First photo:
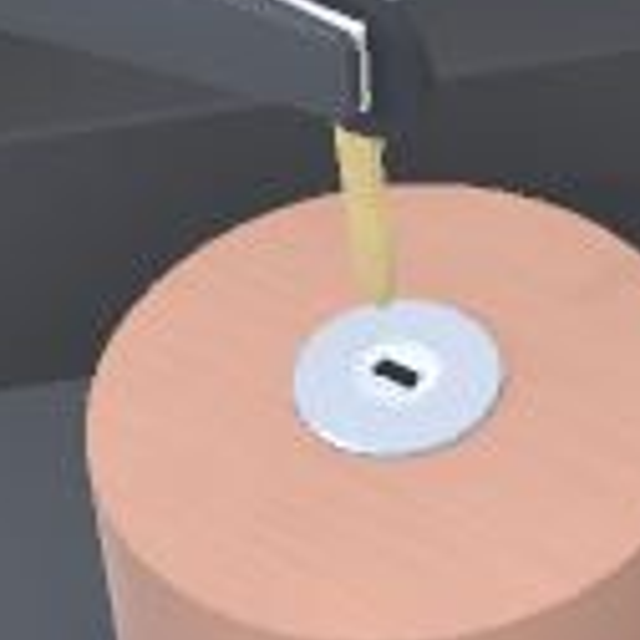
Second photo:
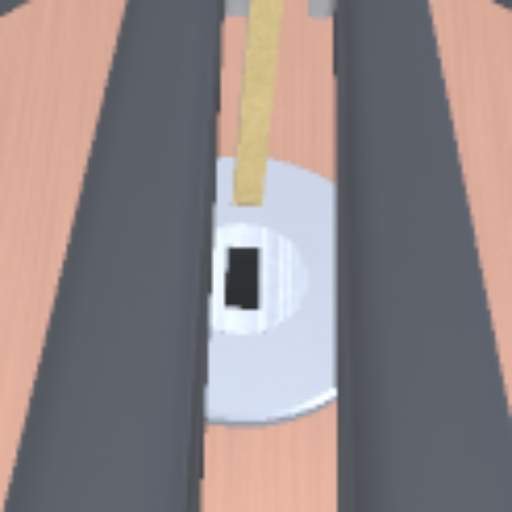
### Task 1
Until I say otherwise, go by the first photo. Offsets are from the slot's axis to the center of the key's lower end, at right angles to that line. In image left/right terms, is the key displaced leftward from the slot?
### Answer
Yes
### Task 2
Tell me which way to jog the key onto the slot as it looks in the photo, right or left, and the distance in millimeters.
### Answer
Right, 0.8 millimeters
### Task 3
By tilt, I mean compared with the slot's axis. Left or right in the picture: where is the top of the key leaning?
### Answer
Left
